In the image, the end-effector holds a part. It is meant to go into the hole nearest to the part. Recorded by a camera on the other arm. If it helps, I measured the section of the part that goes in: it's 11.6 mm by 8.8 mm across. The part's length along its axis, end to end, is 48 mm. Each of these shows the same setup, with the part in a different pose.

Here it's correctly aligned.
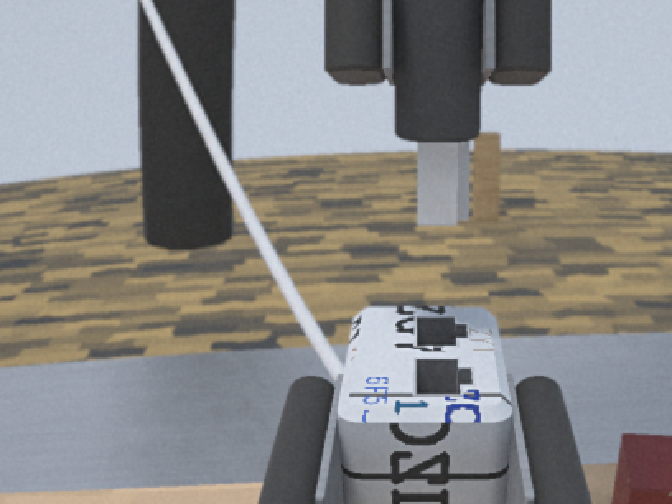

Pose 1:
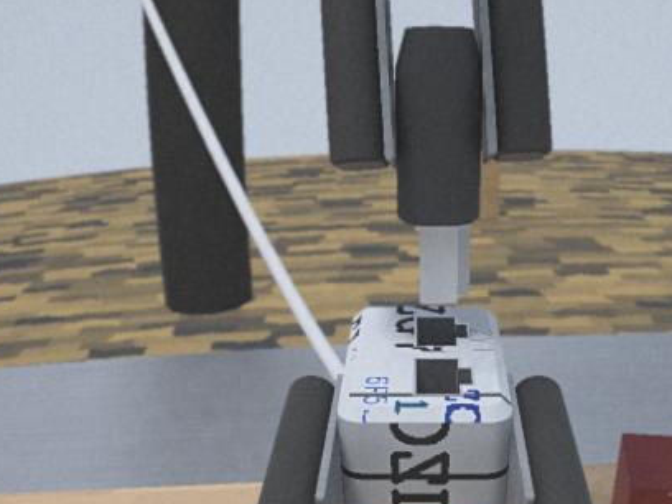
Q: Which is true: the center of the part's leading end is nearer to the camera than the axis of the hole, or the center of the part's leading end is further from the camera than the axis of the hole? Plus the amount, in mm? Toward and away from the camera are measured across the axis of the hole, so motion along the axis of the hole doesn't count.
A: Further, 0.1 mm

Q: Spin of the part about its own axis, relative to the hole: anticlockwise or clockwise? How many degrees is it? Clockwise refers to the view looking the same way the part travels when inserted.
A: 0°

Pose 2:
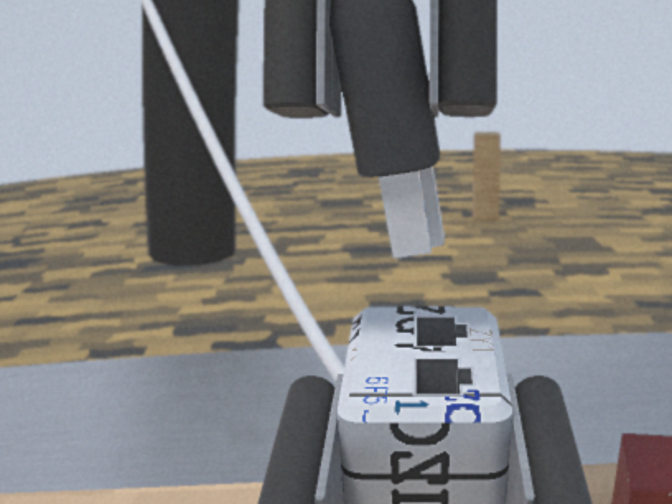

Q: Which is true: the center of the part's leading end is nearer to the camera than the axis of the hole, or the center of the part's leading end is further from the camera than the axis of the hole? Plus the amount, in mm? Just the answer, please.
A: 0.0 mm

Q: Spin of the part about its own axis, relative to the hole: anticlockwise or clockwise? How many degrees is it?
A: Clockwise, 2°

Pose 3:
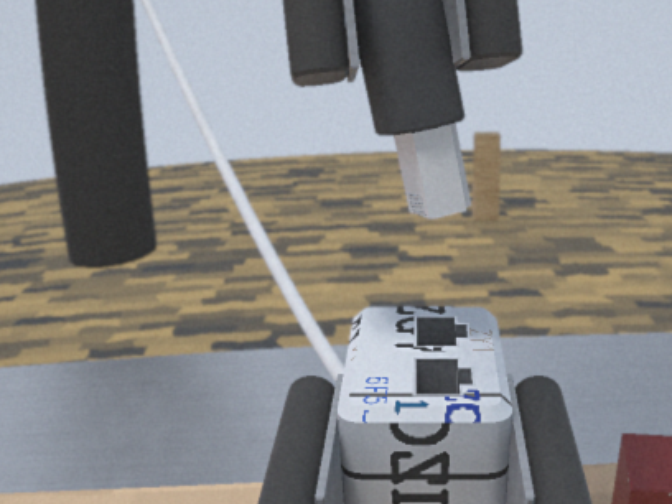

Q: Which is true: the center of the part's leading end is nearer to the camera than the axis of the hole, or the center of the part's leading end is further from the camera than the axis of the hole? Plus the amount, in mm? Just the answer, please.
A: Nearer, 2.3 mm

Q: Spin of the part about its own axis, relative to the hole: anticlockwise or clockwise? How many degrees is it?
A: Anticlockwise, 19°
